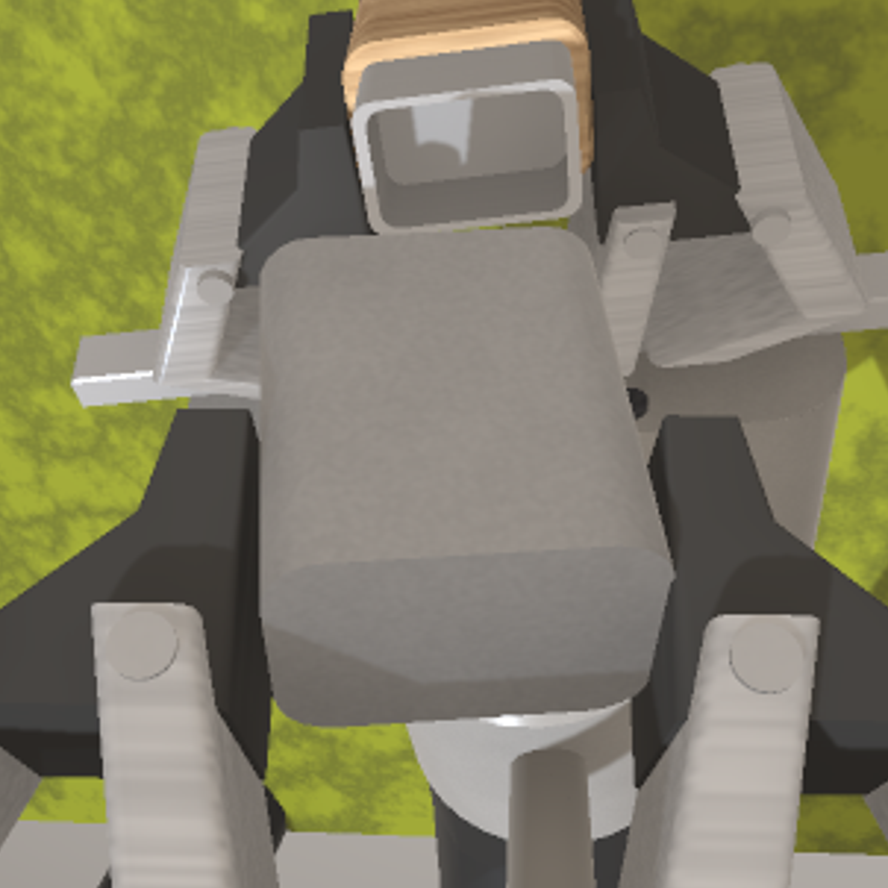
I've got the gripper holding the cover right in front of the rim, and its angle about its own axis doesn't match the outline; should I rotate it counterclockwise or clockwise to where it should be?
Rotate it 8° counterclockwise.
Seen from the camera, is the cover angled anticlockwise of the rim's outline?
No
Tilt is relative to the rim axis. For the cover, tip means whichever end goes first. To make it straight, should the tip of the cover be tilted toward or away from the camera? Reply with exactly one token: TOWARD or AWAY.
AWAY
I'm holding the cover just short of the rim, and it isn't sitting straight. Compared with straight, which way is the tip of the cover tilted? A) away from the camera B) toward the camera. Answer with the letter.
B
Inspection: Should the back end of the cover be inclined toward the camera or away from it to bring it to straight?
The back end should be inclined 10° toward the camera.
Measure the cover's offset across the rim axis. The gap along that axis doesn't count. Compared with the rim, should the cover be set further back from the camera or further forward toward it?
Further forward
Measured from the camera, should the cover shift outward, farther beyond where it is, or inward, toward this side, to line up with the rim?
Inward
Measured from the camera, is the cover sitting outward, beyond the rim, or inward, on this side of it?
Outward
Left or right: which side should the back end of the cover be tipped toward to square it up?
Left
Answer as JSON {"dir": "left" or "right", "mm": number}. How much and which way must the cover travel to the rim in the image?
{"dir": "right", "mm": 3.3}
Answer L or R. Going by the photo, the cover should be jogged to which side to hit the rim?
R
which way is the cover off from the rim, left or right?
left
